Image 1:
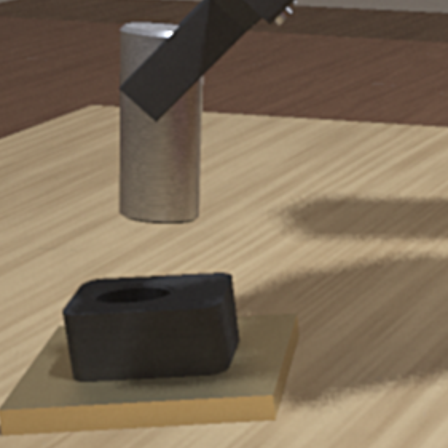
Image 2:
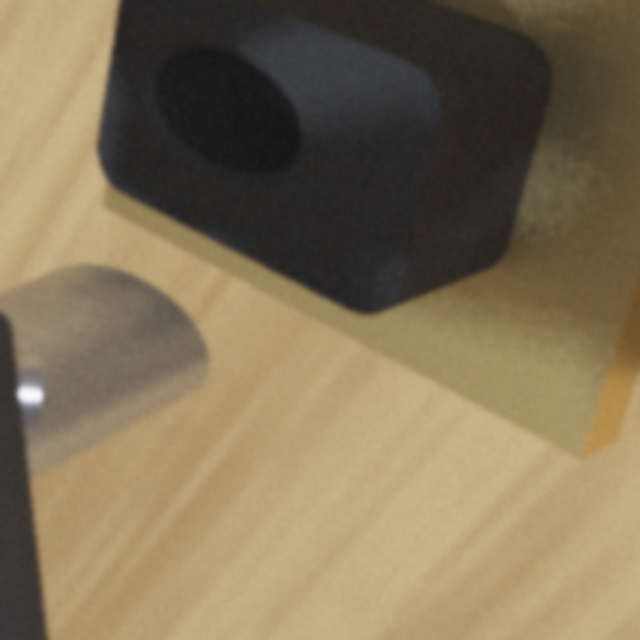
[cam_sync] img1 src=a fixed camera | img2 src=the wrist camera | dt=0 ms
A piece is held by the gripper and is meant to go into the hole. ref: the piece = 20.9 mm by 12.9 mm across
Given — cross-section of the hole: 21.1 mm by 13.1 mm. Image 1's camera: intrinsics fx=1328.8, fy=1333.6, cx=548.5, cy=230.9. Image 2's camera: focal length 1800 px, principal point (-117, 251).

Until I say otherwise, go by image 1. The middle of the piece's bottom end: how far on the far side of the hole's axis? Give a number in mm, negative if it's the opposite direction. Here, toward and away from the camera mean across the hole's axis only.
-16
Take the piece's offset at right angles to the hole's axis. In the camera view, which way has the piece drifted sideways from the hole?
To the right
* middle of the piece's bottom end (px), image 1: (159, 218)
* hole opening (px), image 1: (132, 292)
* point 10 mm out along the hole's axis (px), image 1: (128, 259)
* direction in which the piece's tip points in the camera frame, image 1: [-0.10, 0.95, 0.29]
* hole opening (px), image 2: (218, 112)
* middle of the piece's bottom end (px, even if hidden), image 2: (127, 328)
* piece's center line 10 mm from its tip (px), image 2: (66, 357)
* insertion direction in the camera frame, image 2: [0.77, -0.22, 0.60]
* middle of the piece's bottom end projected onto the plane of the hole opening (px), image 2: (292, 269)
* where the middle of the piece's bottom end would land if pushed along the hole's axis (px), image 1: (171, 308)
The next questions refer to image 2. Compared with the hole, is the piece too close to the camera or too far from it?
Too close
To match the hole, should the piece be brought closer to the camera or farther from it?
Farther
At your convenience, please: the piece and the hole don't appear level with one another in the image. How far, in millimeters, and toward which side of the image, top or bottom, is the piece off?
Toward the bottom, 19 mm
